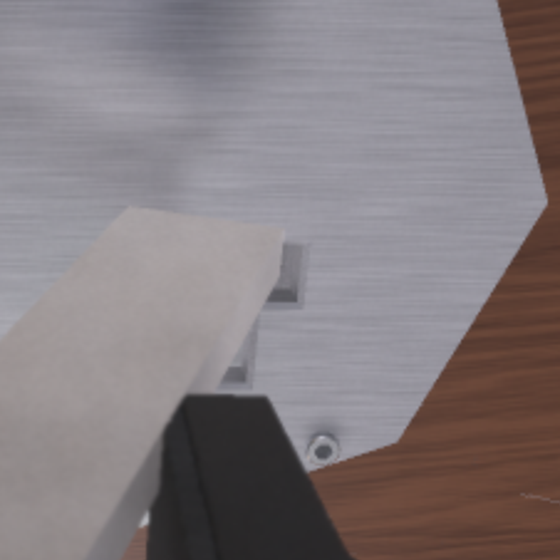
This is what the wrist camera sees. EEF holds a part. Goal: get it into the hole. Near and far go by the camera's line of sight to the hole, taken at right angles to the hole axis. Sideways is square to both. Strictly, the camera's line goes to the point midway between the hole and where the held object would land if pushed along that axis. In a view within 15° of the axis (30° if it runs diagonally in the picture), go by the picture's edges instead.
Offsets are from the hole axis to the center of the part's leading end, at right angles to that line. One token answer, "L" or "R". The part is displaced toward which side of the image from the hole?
L

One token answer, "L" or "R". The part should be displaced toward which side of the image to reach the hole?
R

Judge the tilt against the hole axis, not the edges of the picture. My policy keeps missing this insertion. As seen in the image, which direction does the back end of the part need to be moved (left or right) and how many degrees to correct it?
Right, 20 degrees

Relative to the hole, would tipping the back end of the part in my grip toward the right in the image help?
Yes

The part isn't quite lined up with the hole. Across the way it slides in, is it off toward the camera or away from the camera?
toward

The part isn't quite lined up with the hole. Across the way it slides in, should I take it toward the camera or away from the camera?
away

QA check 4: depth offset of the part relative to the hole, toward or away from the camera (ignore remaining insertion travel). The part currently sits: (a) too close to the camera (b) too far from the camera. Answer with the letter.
a
